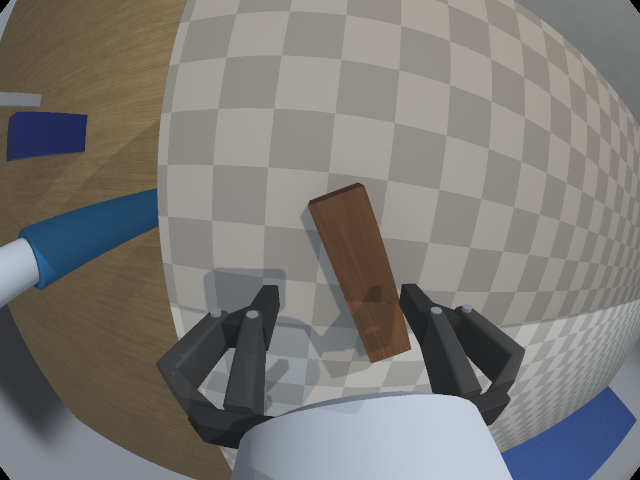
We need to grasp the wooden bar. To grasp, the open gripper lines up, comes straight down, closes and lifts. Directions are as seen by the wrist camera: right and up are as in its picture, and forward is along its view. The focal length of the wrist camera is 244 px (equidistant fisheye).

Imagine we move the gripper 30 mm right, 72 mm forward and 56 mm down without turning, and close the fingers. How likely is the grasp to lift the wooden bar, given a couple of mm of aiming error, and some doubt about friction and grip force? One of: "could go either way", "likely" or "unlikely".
could go either way

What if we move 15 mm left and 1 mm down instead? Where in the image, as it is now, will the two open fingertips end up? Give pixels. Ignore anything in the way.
(248, 296) and (370, 297)

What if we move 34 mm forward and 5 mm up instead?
(287, 275) and (383, 275)

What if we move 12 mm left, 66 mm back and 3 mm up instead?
(187, 341) and (436, 343)

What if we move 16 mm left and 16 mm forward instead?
(255, 288) and (363, 289)

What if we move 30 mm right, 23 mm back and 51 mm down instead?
(341, 411) and (457, 395)

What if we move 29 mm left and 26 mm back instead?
(201, 306) and (348, 311)

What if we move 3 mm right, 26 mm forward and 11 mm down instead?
(291, 304) and (389, 303)
